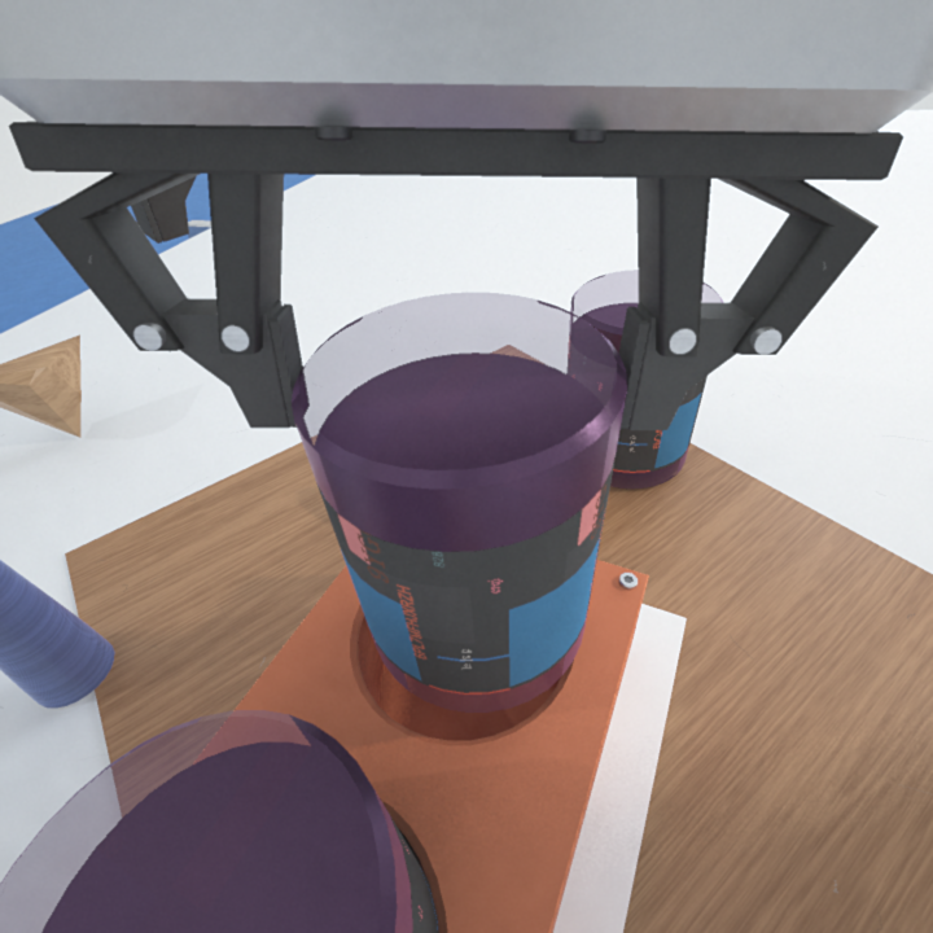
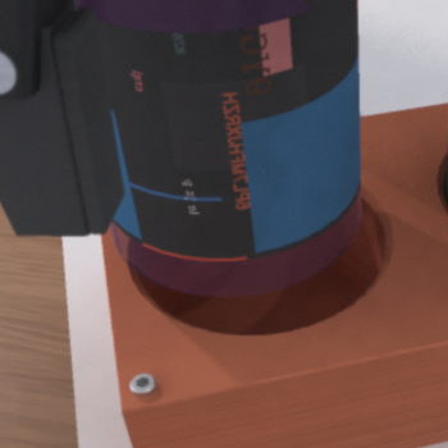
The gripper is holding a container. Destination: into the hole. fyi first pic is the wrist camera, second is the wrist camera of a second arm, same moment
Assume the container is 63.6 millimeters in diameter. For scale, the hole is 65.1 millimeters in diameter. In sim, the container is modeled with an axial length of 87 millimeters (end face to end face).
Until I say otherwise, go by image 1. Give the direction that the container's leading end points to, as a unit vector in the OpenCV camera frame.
[0.06, 0.73, 0.69]
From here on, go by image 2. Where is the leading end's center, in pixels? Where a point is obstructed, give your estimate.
(239,218)
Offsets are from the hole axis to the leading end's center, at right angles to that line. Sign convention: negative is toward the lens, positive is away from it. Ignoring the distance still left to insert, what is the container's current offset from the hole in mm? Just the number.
3.1
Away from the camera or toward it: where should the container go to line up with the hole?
Toward it
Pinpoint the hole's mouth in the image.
(261,239)
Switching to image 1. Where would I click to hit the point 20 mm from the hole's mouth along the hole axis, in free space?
(456,588)
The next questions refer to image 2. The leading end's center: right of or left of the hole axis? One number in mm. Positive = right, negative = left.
-5.1
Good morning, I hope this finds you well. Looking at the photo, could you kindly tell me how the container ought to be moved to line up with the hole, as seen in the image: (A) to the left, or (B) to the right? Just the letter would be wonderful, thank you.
B
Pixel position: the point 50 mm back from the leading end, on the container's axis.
(216,43)
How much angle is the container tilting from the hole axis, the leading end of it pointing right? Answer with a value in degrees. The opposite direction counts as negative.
-1
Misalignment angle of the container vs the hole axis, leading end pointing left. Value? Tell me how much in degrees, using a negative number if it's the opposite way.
1
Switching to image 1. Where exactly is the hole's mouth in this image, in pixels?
(462,626)
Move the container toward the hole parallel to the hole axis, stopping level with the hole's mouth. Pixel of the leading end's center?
(479,617)
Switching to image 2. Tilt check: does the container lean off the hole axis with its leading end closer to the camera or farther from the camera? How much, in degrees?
Closer, 2°
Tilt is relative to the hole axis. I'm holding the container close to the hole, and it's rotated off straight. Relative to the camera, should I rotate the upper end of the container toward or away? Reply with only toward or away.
toward
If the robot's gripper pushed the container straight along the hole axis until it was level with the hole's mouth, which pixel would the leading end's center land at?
(241,234)
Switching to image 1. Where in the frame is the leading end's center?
(477,608)
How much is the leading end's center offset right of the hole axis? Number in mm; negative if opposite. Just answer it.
5.5
